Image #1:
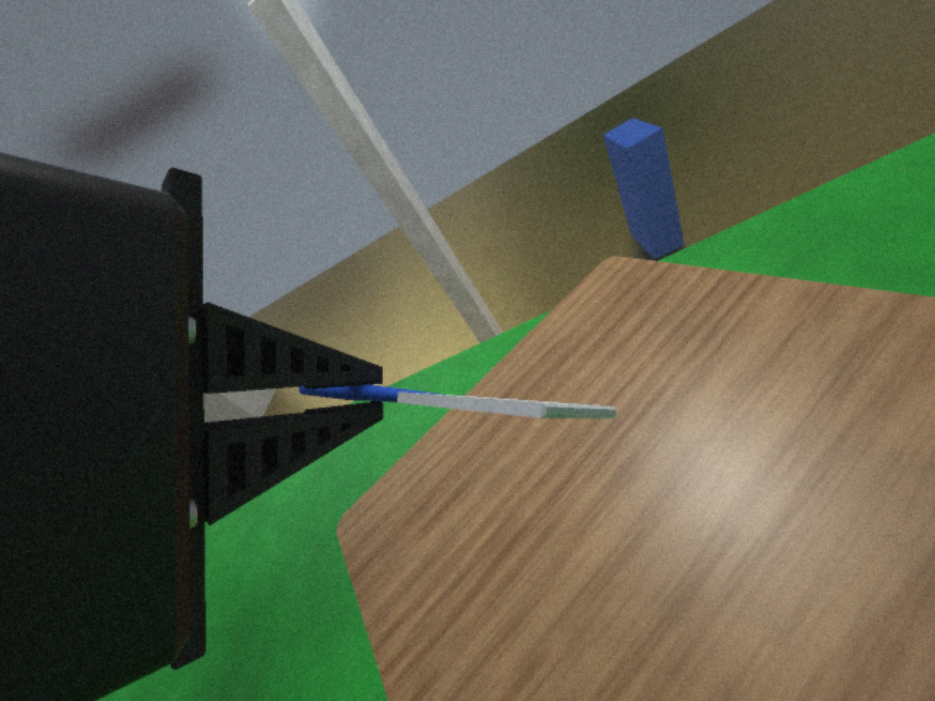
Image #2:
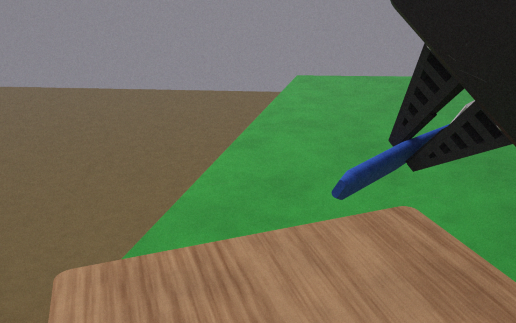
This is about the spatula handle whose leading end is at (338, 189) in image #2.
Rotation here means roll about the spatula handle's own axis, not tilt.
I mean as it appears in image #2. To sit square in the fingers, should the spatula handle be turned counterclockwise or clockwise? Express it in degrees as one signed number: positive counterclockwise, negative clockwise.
-8

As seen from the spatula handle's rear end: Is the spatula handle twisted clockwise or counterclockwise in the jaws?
clockwise

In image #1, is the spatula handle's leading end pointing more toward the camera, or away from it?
away

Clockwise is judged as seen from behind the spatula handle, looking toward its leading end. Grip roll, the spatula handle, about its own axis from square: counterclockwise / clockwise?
clockwise
